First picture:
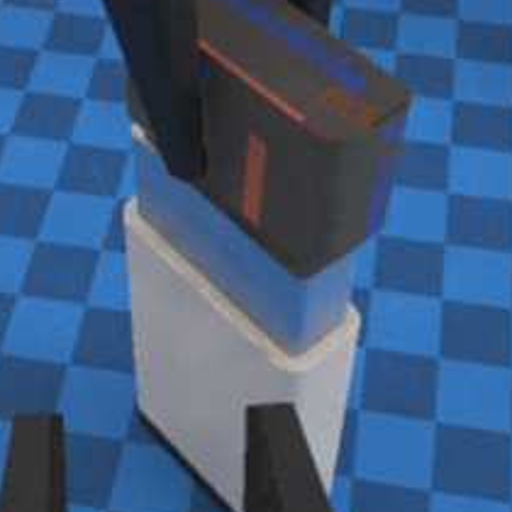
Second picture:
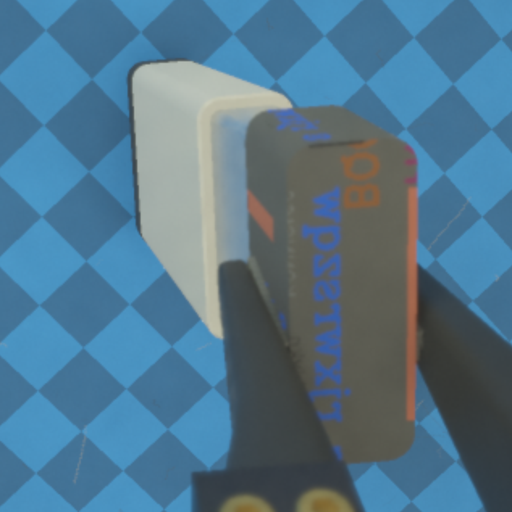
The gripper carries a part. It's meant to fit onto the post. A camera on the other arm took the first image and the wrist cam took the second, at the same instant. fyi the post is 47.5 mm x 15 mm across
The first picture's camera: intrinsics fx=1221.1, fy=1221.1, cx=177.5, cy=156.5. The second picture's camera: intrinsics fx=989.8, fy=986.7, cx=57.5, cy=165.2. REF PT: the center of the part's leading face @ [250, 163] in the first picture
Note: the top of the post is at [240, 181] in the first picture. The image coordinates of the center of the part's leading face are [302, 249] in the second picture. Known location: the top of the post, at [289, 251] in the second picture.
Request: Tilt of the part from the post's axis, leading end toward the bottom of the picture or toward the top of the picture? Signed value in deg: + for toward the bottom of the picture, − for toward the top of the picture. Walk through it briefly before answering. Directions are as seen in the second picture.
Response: Leading end at [302, 249]
20 mm back along its center line: [336, 289]
If it were straight, that would be at [346, 284]
The difference has a component of 4.9 px toward the bottom of the picture
At about 6.08 px/mm, that's 4.9 / 6.08 = 0.8 mm
Its back end leans asin(0.8 / 20) = 2° that way, so its leading end points toward the top of the picture
So: -2

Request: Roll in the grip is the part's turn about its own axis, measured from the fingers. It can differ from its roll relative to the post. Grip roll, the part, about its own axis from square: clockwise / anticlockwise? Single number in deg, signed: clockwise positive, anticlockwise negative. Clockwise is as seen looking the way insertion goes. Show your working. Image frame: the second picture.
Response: Across its leading end, its midline runs from [248, 253] to [355, 245]
Square in the fingers, that would run from [248, 253] to [355, 245]
So it's rolled about 0°
So: 0

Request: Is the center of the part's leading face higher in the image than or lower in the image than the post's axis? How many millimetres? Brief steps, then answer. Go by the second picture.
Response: Leading end at [302, 249], post at [289, 251]
Gap along the axis ≈ 7.0 mm
Pushed straight on, it lands at [289, 239]
Its miss has a component of 12.7 px toward the top of the picture
Scale that way ≈ 5.23 px/mm
Offset = 12.7 / 5.23 = 2.4 mm
So: higher, 2.4 mm

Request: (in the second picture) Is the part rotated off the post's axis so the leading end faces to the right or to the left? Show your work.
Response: Leading end at [302, 249]
20 mm back along its center line: [336, 289]
If it were straight, that would be at [346, 284]
The difference has a component of 9.6 px to the left
At about 6.14 px/mm, that's 9.6 / 6.14 = 1.6 mm
Its back end leans asin(1.6 / 20) = 5° that way, so its leading end points to the right
So: right
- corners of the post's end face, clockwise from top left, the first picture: [126, 128], [187, 90], [364, 238], [302, 284]
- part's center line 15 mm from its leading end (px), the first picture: [256, 99]
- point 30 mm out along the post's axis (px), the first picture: [245, 62]
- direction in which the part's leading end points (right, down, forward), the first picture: [-0.03, 0.72, 0.70]
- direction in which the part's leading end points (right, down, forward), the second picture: [-0.03, -0.23, 0.97]
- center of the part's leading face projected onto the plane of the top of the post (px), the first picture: [249, 189]
